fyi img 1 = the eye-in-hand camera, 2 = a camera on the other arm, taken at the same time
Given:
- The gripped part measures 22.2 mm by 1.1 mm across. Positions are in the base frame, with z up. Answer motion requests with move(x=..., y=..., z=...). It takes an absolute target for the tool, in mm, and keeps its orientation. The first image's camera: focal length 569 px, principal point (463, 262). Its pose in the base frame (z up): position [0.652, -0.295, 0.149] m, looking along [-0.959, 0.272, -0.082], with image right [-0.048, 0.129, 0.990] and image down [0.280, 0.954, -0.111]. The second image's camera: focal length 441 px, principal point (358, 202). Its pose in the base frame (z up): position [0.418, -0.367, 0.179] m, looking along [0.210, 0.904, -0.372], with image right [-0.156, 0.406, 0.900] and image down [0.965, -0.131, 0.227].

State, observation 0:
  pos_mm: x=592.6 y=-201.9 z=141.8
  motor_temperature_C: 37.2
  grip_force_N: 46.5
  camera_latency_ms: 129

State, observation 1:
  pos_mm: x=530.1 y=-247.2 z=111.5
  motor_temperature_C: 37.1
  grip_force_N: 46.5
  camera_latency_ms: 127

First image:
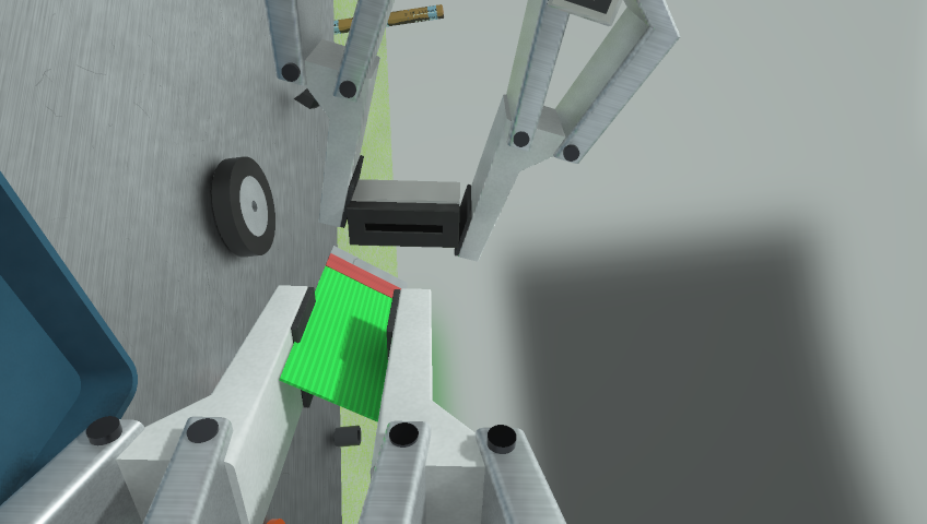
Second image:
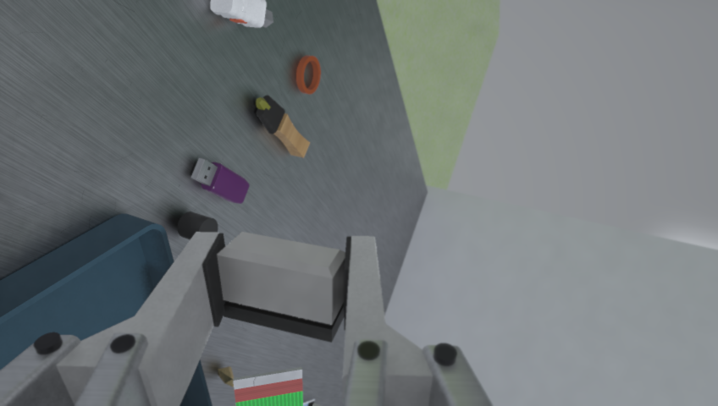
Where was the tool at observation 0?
x=592.6 y=-201.9 z=141.8
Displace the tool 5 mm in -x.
move(x=525.1, y=-247.2, z=111.5)
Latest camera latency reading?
127 ms
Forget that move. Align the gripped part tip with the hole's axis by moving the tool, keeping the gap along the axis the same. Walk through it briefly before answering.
Now at x=530.1 y=-247.2 z=111.5
Move by x=-0.7 y=2.3 z=6.3
x: 530.1 - 0.7 = 529.4
y: -247.2 + 2.3 = -244.9
z: 111.5 + 6.3 = 117.8
=> move(x=529.4, y=-244.9, z=117.8)
